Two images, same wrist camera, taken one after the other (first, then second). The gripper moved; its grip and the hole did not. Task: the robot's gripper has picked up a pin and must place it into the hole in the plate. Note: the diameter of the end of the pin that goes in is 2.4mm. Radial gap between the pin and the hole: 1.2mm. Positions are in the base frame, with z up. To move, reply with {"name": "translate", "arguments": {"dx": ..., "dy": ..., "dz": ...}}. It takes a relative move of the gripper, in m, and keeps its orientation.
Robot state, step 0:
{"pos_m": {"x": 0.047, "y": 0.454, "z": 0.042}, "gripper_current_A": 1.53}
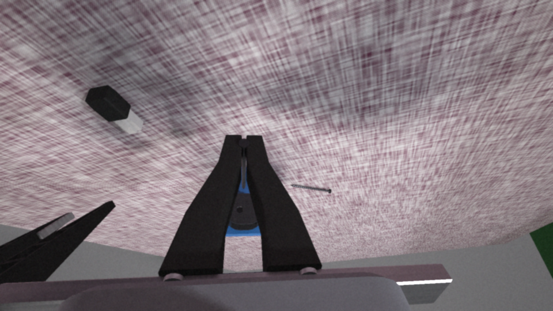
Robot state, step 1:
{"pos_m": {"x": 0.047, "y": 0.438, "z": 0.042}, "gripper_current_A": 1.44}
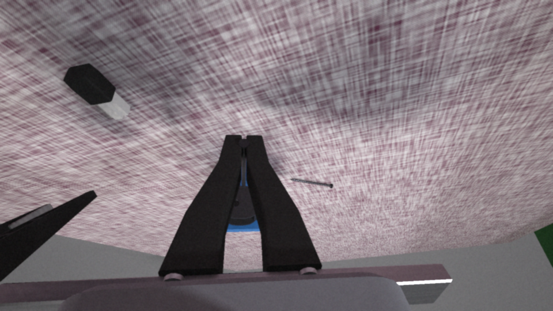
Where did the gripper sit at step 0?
{"x": 0.047, "y": 0.454, "z": 0.042}
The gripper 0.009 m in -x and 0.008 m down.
{"name": "translate", "arguments": {"dx": -0.009, "dy": 0.000, "dz": -0.008}}
